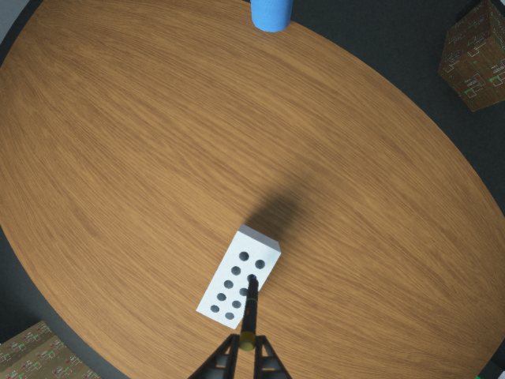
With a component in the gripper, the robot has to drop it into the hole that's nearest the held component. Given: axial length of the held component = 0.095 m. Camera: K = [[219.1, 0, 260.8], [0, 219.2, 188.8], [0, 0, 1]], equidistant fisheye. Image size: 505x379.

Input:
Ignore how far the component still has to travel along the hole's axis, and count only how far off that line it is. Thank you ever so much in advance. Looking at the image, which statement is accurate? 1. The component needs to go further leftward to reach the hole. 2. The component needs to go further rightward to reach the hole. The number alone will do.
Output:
1
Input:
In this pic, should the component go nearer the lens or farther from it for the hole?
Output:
Farther
